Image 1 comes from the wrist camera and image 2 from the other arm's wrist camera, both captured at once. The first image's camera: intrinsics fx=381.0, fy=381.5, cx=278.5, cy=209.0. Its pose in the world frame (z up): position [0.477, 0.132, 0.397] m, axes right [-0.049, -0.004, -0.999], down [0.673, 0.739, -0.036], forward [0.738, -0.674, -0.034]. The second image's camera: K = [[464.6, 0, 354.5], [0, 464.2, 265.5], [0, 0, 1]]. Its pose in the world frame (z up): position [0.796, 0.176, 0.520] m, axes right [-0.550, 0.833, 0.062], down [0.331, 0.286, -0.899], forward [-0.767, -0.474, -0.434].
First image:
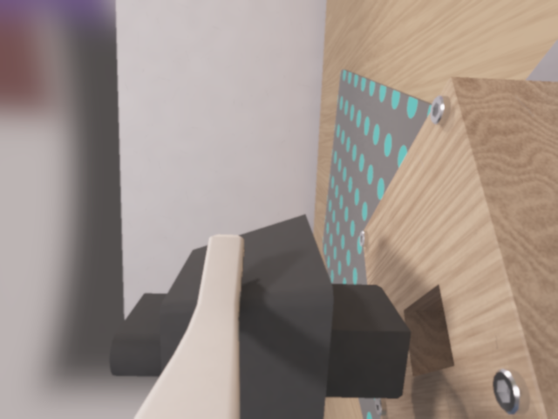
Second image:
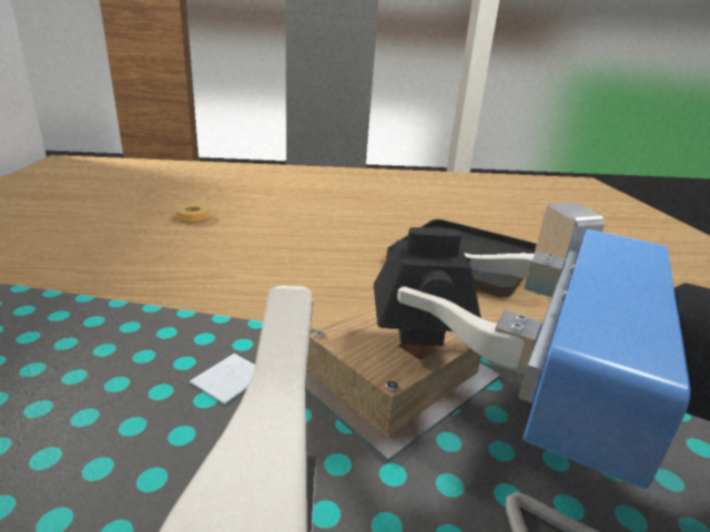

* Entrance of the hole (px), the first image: (425, 333)
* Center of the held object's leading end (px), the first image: (390, 336)
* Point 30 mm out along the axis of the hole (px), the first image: (309, 330)
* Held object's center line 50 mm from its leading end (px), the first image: (203, 331)
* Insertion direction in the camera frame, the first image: [1.00, 0.04, 0.03]
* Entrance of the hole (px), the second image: (422, 345)
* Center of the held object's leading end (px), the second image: (419, 337)
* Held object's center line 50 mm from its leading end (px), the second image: (430, 262)
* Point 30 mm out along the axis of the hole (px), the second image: (428, 303)
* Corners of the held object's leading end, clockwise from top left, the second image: (398, 328), (437, 329), (442, 346), (401, 344)
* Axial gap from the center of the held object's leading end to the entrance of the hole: 7.7 mm
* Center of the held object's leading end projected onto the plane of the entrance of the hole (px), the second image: (418, 347)
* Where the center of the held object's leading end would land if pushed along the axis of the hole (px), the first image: (419, 336)

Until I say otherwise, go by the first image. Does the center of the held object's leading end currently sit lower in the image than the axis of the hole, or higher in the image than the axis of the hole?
Lower

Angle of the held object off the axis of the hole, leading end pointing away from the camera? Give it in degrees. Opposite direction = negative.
0

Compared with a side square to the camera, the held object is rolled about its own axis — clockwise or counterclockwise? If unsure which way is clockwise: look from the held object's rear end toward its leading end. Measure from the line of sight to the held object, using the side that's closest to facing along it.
Clockwise

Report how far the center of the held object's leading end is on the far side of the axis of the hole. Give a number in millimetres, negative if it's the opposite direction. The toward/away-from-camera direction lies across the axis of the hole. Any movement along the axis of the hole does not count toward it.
3.9

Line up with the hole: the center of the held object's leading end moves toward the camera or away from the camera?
Toward

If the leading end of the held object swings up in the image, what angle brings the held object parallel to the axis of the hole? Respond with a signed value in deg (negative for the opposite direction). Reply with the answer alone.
0

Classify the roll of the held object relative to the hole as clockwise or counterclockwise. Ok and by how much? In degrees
Clockwise, 42°

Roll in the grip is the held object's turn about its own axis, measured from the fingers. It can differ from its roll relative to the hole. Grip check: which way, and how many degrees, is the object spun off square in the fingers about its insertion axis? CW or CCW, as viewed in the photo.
CCW 30°

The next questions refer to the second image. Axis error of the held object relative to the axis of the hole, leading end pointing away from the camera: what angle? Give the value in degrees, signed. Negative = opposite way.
0
